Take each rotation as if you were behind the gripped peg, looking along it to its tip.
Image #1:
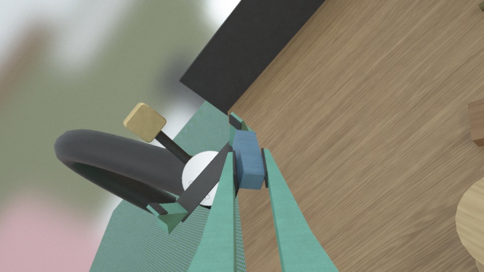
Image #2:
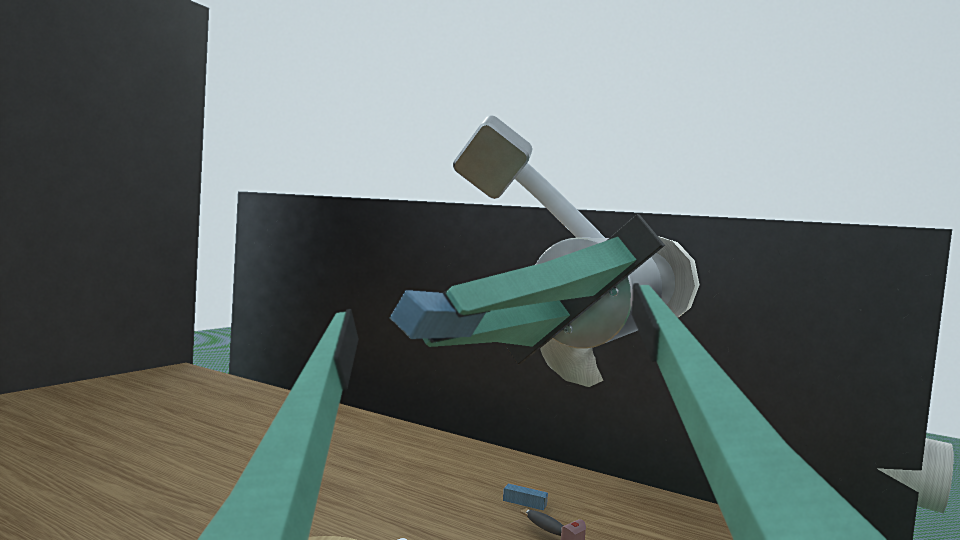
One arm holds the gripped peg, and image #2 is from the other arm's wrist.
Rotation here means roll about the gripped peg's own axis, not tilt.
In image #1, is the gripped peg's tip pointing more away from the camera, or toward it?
away
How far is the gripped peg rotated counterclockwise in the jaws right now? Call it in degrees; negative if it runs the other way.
-17
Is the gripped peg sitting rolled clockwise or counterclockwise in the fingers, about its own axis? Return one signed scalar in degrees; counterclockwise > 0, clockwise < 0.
-17
